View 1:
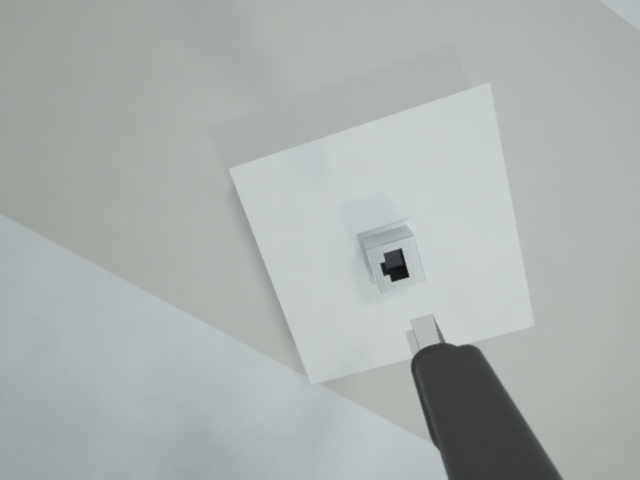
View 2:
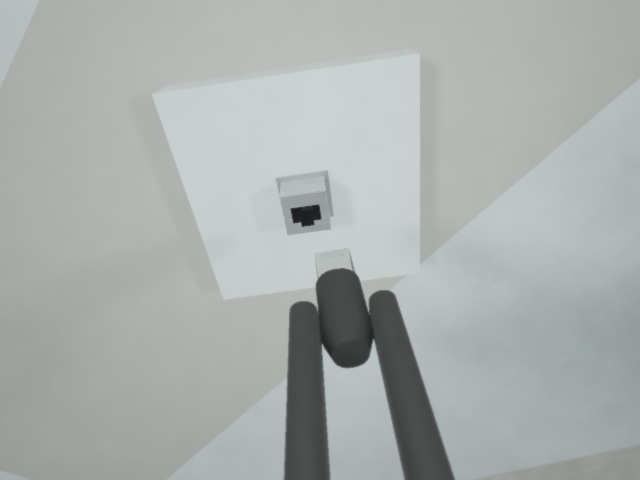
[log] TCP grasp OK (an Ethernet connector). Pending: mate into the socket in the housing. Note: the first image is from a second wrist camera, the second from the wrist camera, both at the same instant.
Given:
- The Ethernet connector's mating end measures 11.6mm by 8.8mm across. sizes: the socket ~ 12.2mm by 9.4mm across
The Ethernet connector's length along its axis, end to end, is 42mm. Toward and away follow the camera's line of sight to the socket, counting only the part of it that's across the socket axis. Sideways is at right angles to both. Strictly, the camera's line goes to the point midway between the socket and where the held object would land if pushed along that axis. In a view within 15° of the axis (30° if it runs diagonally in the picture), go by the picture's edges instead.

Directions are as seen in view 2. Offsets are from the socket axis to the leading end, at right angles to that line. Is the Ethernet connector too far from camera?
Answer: No
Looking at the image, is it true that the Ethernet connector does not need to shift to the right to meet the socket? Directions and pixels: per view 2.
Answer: Yes
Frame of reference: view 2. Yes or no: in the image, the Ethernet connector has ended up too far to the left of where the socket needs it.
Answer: No
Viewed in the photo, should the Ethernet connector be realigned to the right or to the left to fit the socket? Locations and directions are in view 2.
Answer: Left
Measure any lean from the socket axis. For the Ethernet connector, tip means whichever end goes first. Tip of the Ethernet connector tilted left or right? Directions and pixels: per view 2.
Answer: Left
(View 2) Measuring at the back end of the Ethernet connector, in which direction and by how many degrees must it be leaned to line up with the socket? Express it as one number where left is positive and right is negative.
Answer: +2°
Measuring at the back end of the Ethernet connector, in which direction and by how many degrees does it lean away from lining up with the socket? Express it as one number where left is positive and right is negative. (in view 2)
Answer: -2°
